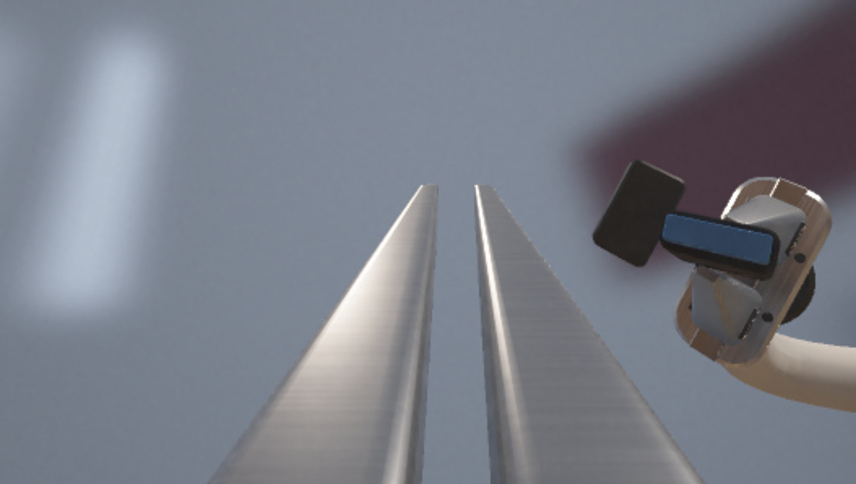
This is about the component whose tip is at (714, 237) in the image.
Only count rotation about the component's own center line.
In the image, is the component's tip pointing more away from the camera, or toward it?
toward
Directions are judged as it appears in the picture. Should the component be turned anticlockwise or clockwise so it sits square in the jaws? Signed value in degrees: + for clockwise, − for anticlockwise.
16
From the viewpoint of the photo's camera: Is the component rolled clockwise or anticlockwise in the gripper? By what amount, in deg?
16° anticlockwise
